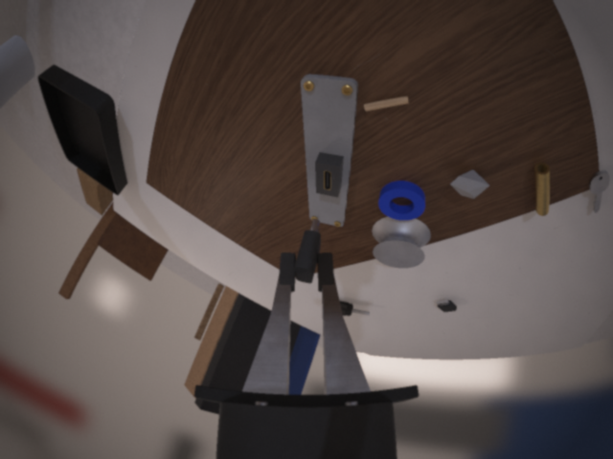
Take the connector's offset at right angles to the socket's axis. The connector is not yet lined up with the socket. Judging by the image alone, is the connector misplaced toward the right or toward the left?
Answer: Toward the right
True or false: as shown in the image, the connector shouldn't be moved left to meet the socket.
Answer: False
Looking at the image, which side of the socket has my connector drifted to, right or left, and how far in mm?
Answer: Right, 3 mm
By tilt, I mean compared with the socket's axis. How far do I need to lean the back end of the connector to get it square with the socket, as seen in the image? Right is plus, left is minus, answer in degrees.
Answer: -4°
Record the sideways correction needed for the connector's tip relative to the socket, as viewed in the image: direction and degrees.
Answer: Right, 4°
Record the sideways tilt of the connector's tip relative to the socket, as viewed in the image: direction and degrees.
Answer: Left, 4°
